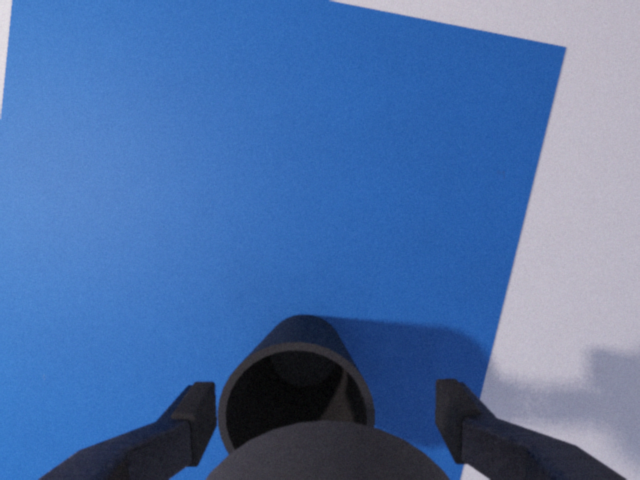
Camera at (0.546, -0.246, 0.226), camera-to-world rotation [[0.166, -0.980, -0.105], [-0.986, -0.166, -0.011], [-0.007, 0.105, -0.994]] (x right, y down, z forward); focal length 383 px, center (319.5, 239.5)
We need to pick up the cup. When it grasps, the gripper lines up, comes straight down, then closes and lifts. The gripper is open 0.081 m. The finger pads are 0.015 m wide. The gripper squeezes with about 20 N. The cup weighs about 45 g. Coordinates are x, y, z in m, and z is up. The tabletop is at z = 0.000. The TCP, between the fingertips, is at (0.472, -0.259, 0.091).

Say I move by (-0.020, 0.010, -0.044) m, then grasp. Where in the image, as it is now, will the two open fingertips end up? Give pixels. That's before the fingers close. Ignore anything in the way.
(215, 391) and (380, 389)

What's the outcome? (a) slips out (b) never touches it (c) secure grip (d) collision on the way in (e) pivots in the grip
c
